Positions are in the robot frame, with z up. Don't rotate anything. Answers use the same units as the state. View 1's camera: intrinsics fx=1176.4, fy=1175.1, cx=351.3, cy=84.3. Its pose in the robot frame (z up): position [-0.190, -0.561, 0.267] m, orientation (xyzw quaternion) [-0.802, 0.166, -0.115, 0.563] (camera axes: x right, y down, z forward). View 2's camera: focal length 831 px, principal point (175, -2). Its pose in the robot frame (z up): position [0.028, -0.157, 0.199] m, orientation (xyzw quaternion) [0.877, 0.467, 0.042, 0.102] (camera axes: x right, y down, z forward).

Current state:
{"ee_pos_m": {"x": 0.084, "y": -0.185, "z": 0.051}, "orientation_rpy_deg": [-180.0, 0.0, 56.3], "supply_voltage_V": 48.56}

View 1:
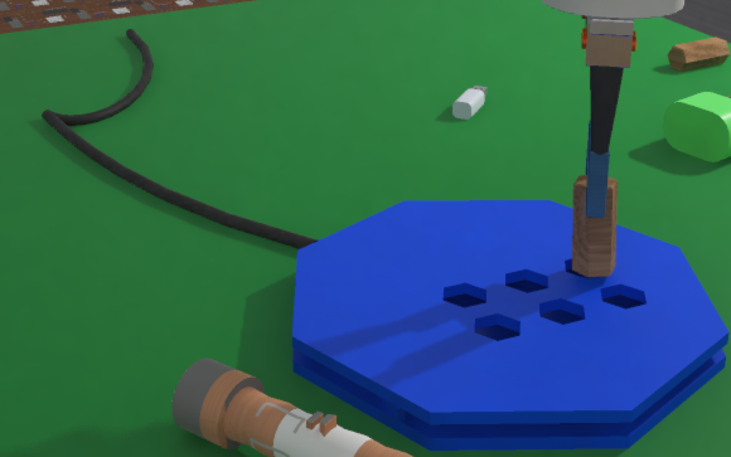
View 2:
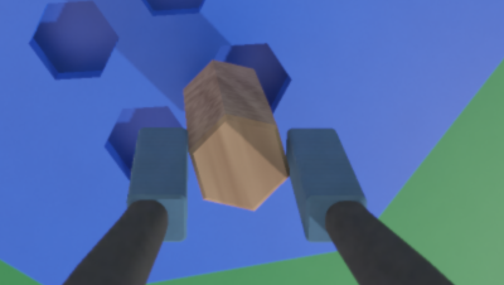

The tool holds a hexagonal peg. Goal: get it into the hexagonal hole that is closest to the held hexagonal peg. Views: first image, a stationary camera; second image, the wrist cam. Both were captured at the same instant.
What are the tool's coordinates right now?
{"x": 0.084, "y": -0.185, "z": 0.051}

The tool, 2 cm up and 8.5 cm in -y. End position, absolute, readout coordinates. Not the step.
{"x": 0.084, "y": -0.270, "z": 0.071}
